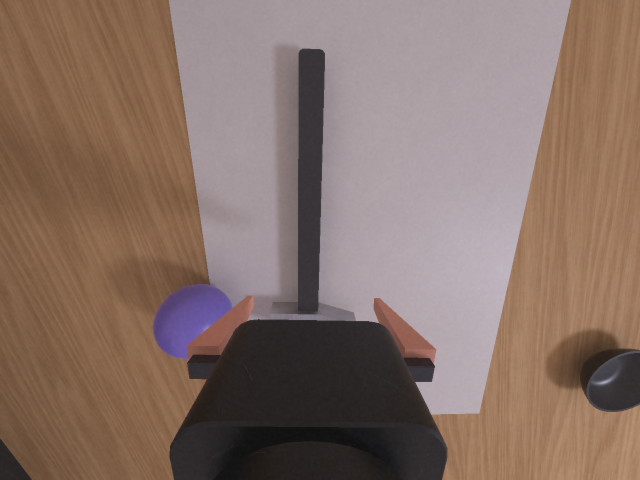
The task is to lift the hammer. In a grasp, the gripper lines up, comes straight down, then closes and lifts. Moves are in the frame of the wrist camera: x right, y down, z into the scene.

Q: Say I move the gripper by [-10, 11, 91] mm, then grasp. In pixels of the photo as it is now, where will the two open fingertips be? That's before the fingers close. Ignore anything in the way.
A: [268, 288] and [346, 290]

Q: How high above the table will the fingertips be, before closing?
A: 11 mm

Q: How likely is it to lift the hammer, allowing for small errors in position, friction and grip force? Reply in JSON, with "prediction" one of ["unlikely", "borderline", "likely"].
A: {"prediction": "likely"}

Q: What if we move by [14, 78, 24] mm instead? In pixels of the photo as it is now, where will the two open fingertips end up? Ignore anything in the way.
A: [278, 385] and [382, 386]
